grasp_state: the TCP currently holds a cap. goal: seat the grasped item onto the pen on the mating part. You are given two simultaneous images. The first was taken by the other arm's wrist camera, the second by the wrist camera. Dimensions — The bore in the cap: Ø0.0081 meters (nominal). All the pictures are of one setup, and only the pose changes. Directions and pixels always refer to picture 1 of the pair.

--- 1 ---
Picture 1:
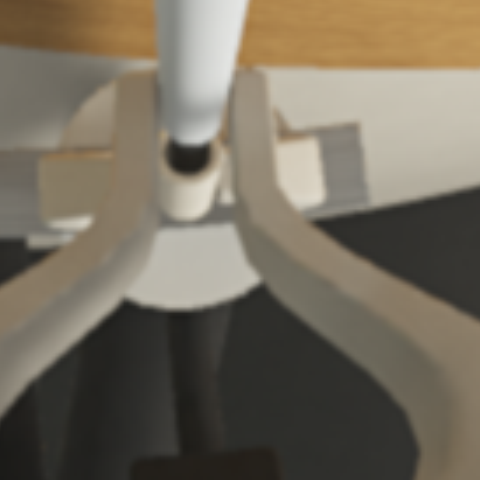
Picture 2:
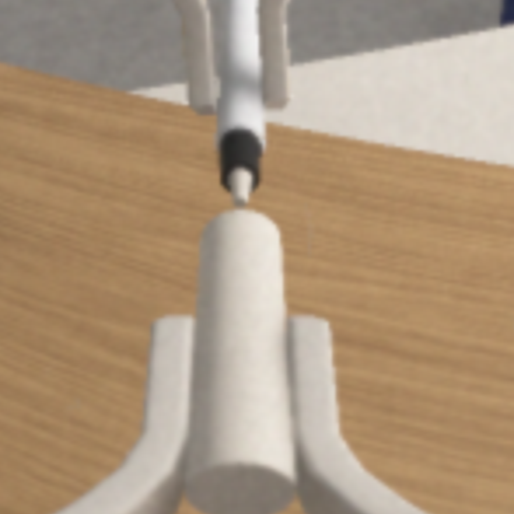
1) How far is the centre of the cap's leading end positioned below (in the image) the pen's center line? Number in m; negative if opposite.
0.0000

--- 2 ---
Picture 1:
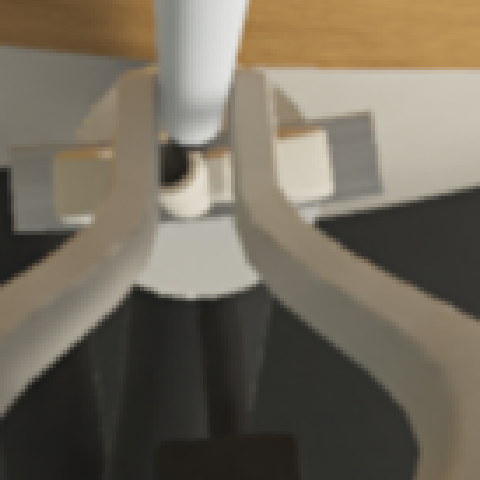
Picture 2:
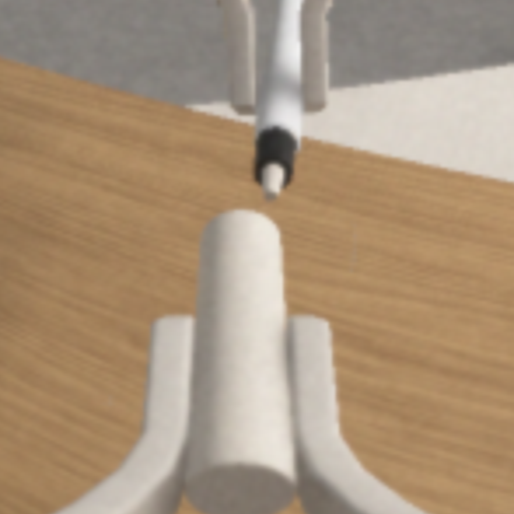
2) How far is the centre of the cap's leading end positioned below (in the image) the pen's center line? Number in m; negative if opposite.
0.0011

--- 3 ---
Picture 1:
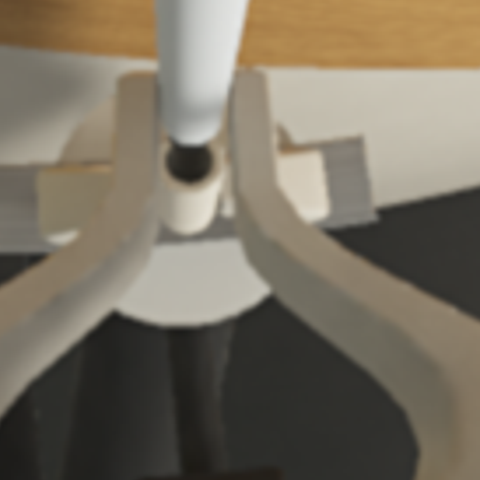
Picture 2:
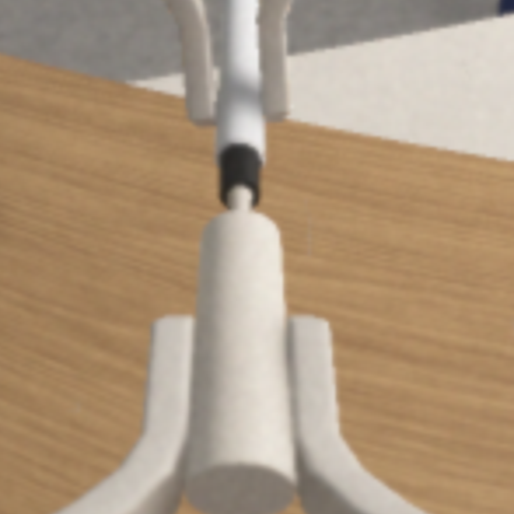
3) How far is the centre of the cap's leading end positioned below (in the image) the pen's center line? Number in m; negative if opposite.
0.0019

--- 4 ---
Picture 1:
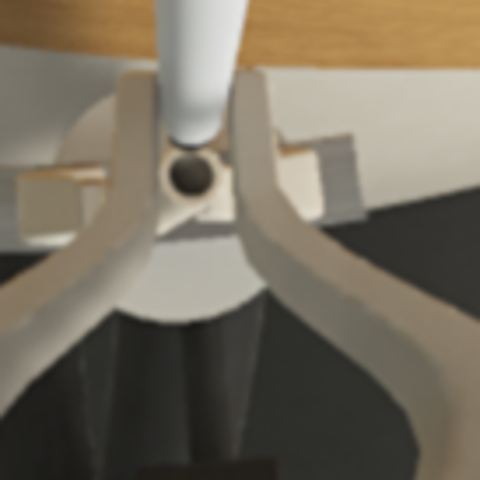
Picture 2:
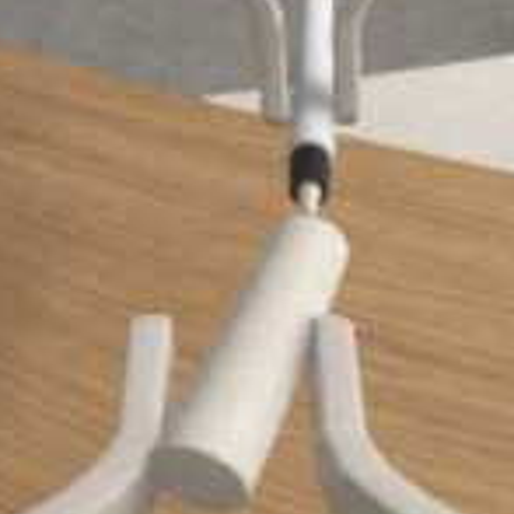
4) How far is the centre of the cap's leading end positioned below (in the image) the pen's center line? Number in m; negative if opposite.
0.0034

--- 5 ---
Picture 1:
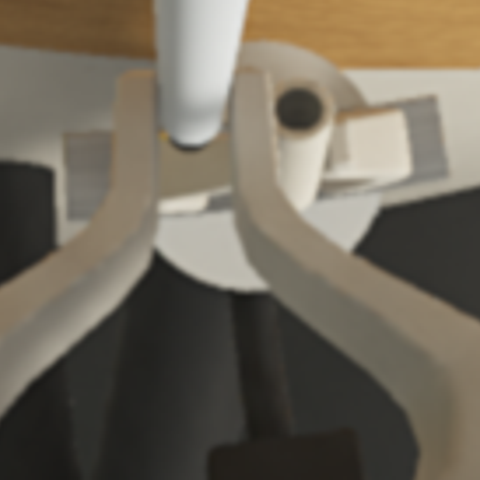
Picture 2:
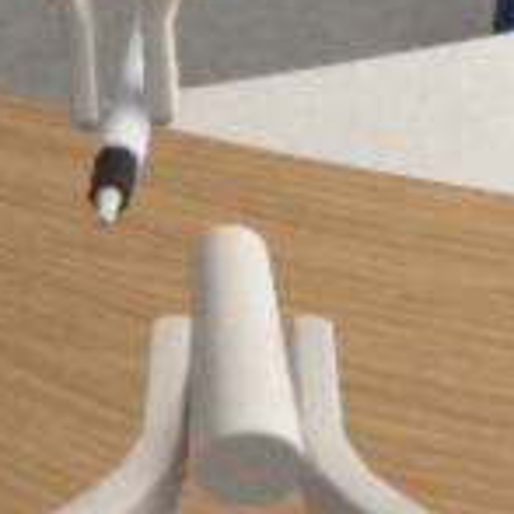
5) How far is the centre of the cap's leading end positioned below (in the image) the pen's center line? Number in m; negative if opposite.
-0.0057

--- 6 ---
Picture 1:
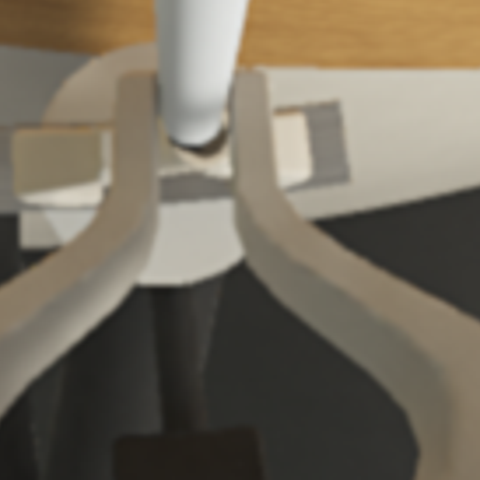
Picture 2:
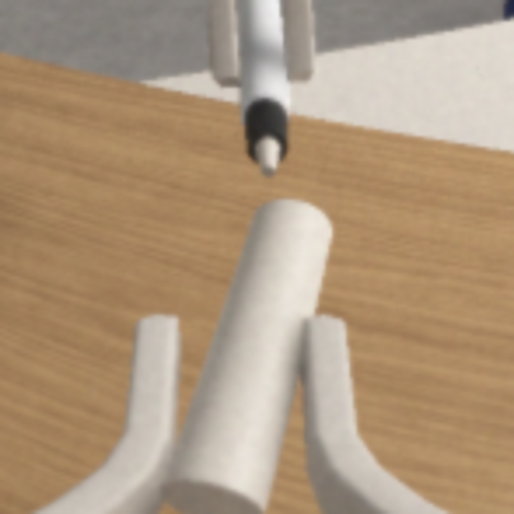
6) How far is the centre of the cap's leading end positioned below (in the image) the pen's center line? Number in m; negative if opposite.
-0.0033
